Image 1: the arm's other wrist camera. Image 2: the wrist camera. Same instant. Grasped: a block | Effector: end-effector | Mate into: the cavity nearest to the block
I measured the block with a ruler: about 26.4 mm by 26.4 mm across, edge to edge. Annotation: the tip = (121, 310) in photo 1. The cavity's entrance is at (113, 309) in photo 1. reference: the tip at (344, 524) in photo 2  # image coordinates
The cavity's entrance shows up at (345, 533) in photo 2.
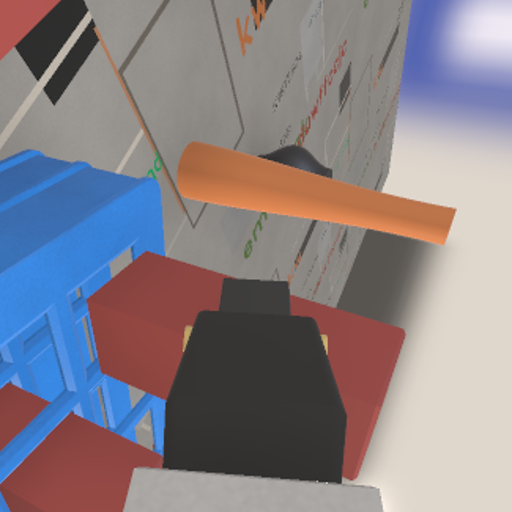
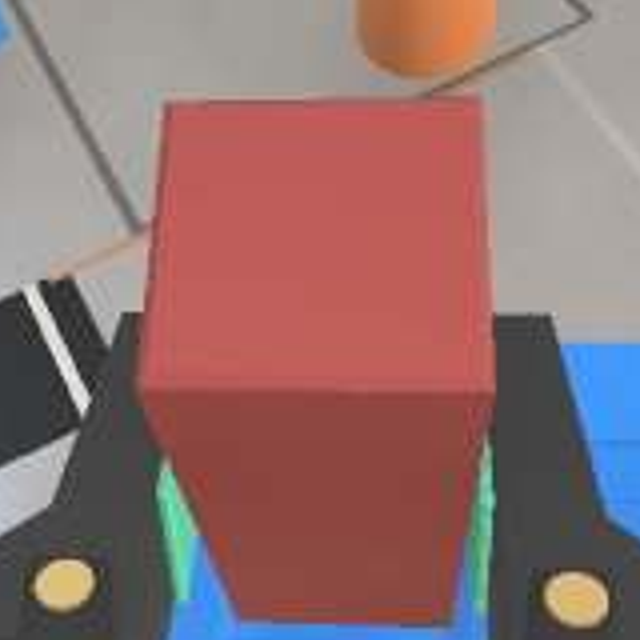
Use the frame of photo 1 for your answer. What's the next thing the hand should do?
It's lined up and straight, so slide it straight in.
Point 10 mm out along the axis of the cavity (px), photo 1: (142, 319)
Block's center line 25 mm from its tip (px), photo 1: (196, 338)
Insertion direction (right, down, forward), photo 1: [-0.88, -0.30, 0.36]
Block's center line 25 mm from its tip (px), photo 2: (338, 455)
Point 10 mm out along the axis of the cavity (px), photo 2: (342, 509)
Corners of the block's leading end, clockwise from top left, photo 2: (255, 433), (439, 436), (443, 623), (245, 616)
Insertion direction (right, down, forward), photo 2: [0.10, 0.48, 0.87]
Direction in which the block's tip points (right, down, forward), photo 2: [0.10, 0.48, 0.87]
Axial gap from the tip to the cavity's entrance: 0.002 m
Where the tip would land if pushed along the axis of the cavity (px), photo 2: (345, 529)
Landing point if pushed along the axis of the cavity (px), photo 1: (114, 308)
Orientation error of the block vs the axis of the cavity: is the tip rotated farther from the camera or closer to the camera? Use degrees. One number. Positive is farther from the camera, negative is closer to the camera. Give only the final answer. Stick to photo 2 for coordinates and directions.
0.2
